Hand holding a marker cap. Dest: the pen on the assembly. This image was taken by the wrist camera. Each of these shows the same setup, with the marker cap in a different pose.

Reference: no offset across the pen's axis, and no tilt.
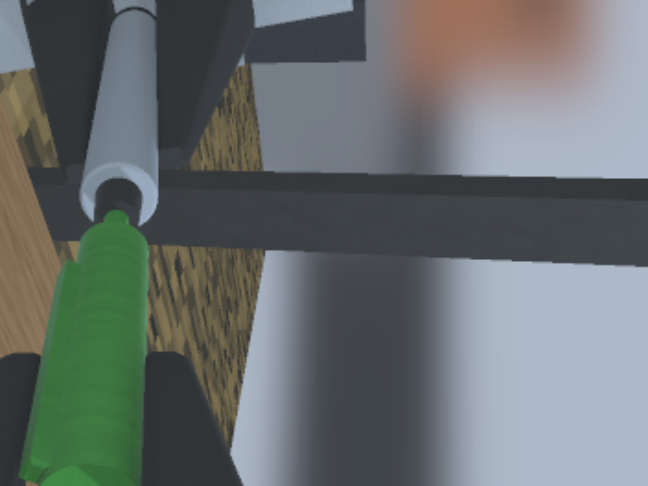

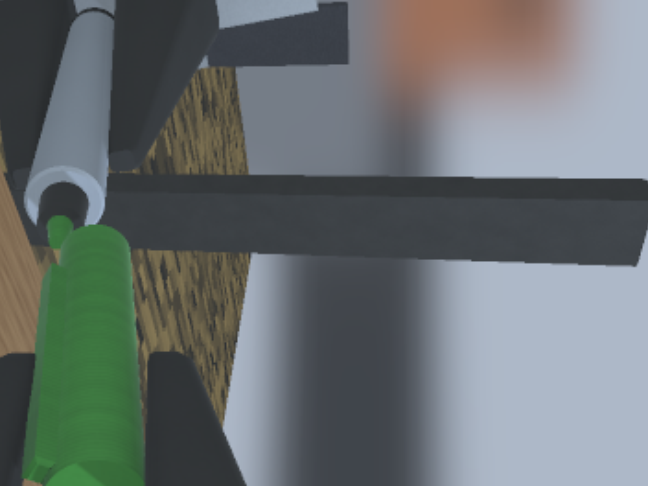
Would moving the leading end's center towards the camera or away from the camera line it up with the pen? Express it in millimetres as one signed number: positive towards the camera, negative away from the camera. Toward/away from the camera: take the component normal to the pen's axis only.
0.9
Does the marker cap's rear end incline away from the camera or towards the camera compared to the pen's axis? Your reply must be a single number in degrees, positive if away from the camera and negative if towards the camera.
-1.3
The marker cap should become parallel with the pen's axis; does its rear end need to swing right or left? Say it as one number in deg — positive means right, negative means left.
-3.0
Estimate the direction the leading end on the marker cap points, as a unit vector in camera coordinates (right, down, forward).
[-0.09, -0.42, 0.91]

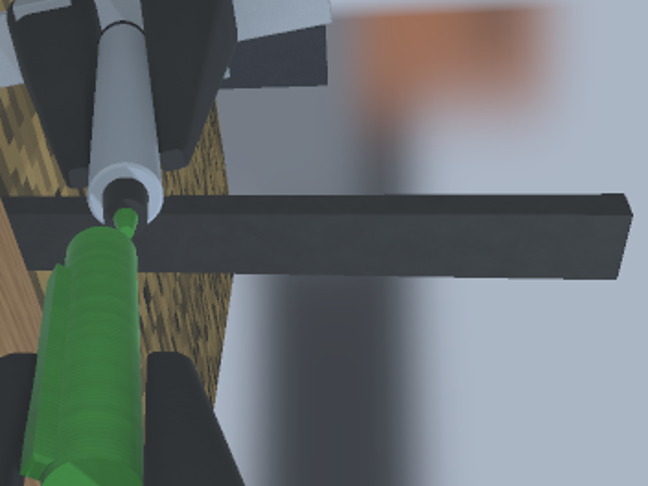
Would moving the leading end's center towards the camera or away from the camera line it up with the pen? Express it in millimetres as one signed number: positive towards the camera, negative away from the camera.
0.0
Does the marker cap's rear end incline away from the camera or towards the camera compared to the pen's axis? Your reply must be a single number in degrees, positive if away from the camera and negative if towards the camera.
0.0
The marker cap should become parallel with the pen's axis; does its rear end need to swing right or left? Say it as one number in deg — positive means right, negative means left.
0.0
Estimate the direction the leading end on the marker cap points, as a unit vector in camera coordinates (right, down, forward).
[-0.06, -0.40, 0.91]

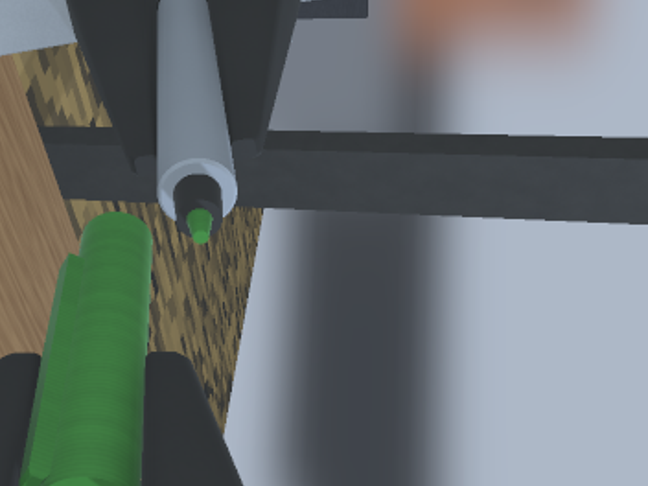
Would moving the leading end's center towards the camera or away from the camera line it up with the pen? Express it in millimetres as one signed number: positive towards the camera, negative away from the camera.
-0.2
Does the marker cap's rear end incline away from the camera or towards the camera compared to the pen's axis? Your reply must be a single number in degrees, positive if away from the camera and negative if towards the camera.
1.0
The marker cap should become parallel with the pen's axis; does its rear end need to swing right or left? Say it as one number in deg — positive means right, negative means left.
1.2
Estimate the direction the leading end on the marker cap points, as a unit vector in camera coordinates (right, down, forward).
[0.00, -0.50, 0.87]

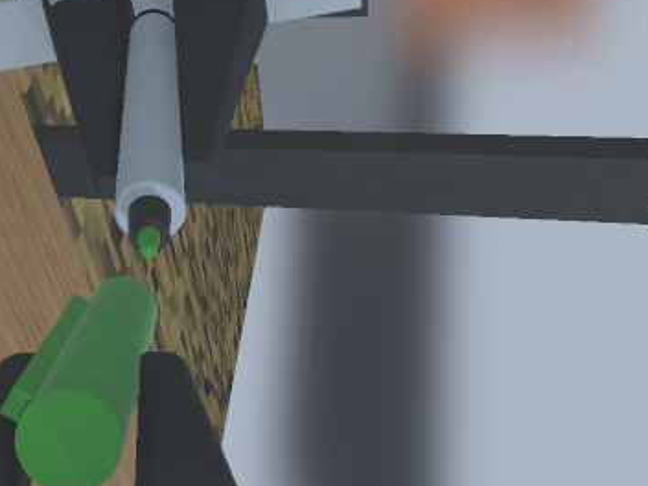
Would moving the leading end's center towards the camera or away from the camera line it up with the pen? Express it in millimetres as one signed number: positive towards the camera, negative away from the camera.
-0.7
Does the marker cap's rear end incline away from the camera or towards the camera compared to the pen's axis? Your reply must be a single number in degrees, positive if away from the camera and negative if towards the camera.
-23.9
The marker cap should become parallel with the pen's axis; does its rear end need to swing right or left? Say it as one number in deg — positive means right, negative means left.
5.1
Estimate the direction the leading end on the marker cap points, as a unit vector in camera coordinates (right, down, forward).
[0.05, -0.09, 0.99]
